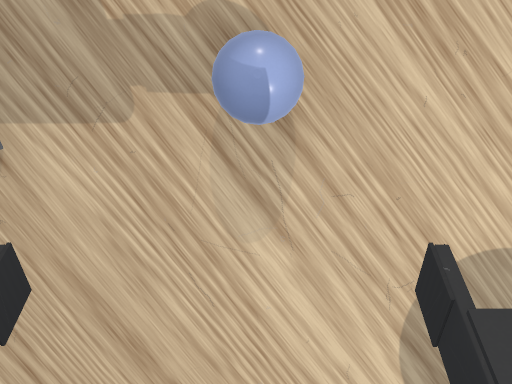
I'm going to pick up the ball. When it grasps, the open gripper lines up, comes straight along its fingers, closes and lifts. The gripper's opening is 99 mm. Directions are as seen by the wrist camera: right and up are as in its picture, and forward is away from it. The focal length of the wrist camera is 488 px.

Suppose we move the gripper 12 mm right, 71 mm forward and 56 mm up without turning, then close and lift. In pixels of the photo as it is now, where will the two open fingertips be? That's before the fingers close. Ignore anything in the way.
[139, 96] and [390, 96]

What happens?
It's held firmly, and lifts cleanly.
